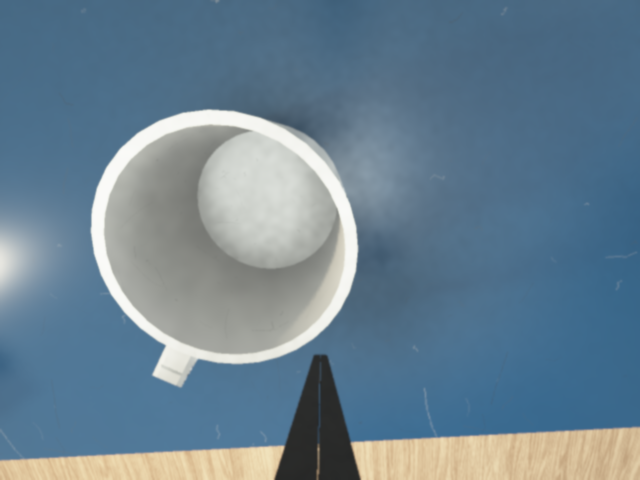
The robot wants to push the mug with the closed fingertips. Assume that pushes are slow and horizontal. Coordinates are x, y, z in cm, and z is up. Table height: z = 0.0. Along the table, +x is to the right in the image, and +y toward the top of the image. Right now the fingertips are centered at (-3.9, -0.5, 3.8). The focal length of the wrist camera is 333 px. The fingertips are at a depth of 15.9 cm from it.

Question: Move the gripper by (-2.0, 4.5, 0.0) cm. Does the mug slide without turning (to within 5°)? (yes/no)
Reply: yes
